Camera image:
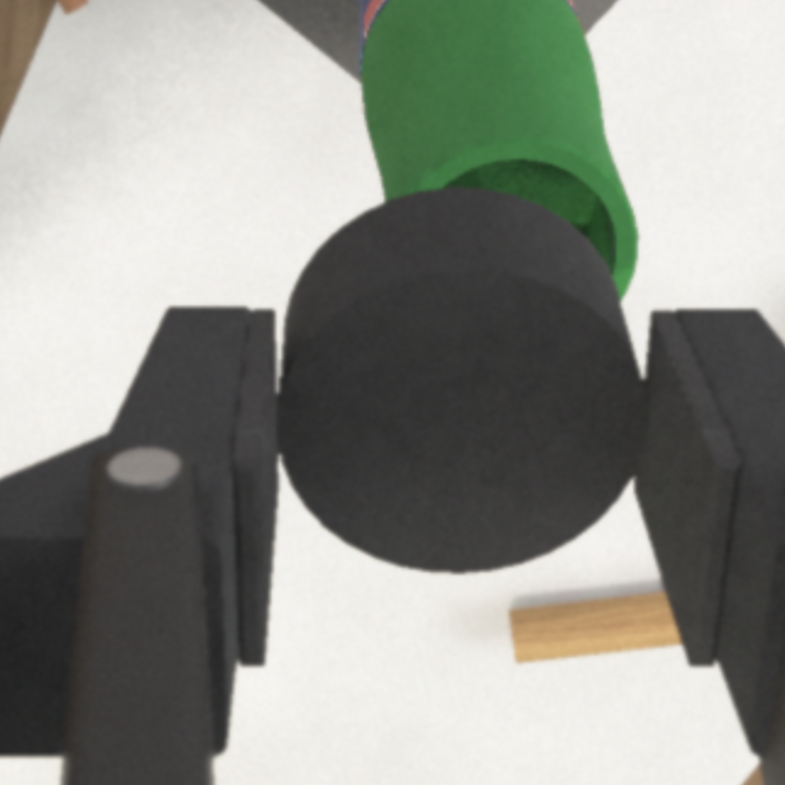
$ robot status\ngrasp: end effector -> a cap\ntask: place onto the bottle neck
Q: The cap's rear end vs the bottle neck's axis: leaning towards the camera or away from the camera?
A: Away

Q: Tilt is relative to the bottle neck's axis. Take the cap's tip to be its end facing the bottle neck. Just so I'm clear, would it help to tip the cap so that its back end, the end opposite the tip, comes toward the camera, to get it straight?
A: Yes

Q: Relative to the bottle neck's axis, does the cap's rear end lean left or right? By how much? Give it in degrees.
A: 0.7 degrees left

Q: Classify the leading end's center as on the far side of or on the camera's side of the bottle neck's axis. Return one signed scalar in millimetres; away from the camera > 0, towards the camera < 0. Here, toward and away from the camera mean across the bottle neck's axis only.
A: -3

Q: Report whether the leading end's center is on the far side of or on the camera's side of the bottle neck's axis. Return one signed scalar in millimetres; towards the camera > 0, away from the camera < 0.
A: 3
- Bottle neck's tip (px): [512, 255]
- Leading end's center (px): [452, 338]
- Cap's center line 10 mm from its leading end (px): [458, 399]
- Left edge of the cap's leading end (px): [286, 364]
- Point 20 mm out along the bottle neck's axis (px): [532, 349]
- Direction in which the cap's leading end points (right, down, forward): [0.00, -0.53, 0.85]
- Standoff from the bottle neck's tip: 20 mm
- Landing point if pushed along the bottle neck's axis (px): [441, 244]
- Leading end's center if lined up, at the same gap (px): [532, 351]
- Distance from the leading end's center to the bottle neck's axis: 8 mm
